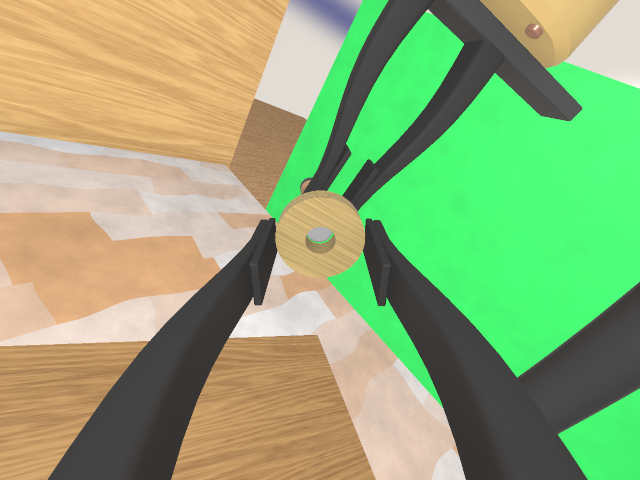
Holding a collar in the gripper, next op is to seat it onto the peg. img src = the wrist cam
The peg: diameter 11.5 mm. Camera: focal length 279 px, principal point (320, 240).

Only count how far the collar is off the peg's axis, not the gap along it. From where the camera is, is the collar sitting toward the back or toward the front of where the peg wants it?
front
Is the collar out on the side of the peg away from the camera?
No
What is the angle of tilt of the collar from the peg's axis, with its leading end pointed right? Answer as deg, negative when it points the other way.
4
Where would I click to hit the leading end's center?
(319, 230)
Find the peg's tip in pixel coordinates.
(319, 231)
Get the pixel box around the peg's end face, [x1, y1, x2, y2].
[308, 220, 331, 241]
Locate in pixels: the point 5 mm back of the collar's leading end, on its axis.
(320, 236)
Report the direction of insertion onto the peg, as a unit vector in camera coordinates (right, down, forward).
[-0.09, -0.45, 0.89]
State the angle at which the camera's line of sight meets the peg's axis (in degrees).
25 degrees
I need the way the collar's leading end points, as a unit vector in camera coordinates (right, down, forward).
[-0.02, -0.45, 0.89]
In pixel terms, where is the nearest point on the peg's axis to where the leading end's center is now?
(320, 234)
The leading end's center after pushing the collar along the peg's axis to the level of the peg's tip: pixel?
(319, 227)
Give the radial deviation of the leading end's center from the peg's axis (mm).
1.7 mm
